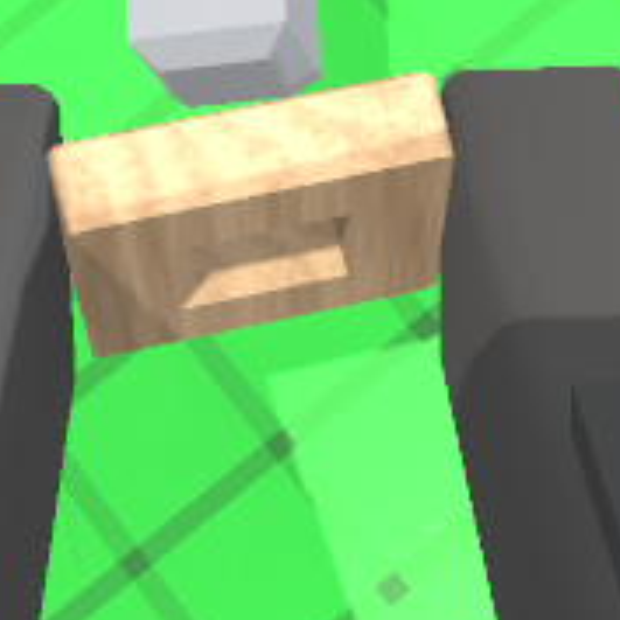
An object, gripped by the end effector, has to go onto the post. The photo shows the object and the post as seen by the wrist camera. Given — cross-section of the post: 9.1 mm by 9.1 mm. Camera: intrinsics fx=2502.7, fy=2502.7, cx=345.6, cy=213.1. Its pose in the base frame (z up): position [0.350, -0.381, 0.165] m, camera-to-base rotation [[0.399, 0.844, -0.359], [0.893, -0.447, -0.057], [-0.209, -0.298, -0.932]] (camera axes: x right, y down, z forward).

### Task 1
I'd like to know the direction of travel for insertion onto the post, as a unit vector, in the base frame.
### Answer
[-0.93, 0.37, 0.00]

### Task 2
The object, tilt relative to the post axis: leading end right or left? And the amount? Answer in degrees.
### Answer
Left, 10°

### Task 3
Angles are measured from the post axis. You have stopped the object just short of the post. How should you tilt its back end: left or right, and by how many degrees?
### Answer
Left, 10°

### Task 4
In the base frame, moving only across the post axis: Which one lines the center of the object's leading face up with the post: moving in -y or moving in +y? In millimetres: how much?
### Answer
-y, 1 mm

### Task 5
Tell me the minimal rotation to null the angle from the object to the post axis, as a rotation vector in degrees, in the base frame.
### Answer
[0, 0, -11]
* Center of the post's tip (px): (226, 84)

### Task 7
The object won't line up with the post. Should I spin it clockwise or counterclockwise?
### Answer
Spin it 13° counterclockwise.

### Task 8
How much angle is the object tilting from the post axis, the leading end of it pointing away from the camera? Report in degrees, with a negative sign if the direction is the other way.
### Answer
3

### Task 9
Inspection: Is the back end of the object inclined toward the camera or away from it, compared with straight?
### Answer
The back end is inclined 3° toward the camera.
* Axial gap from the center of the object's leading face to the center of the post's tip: 6 mm

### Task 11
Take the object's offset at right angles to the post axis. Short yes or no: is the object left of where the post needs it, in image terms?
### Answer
No

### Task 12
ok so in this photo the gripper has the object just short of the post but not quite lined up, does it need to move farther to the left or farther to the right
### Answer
farther to the left
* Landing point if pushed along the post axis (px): (241, 81)
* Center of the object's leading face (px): (244, 179)
